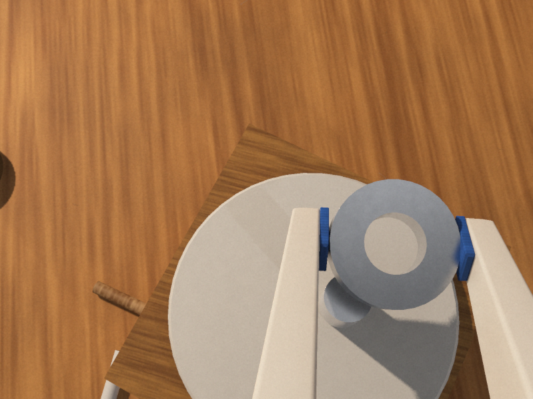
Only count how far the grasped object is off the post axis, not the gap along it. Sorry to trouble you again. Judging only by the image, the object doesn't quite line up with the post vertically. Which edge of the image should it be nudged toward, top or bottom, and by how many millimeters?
Bottom, 11.7 mm

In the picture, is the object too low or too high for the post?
It's too high in the picture.

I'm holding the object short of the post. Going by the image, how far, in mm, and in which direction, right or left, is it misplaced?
9.6 mm, right

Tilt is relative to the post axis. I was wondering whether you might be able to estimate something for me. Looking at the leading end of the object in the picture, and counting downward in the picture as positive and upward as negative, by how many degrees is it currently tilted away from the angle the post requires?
-6°

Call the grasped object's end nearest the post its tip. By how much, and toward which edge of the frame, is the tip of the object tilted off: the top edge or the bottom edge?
6° toward the top edge

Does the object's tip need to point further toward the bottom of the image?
Yes
